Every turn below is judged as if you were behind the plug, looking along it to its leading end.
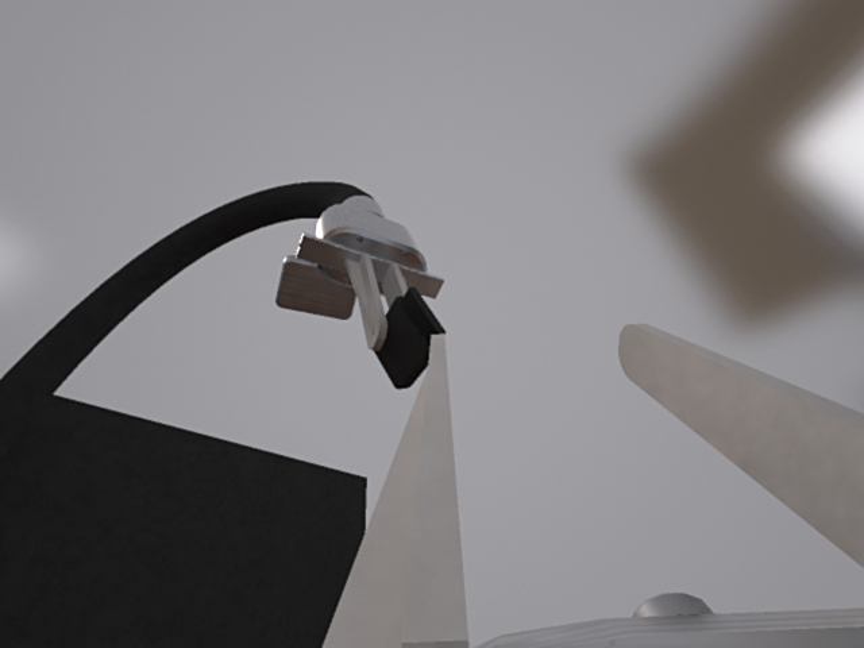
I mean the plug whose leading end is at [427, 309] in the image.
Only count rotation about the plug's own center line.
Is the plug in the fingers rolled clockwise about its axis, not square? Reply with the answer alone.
yes
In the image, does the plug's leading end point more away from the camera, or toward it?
toward
